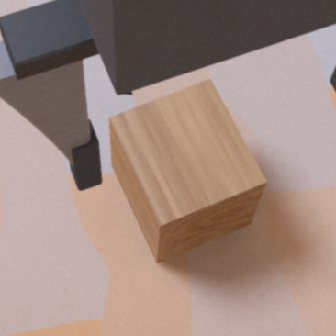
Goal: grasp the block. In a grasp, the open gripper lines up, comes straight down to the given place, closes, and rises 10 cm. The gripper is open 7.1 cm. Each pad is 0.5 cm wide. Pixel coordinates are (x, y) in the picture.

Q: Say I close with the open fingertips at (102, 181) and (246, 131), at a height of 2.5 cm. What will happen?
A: It's held firmly, and lifts cleanly.
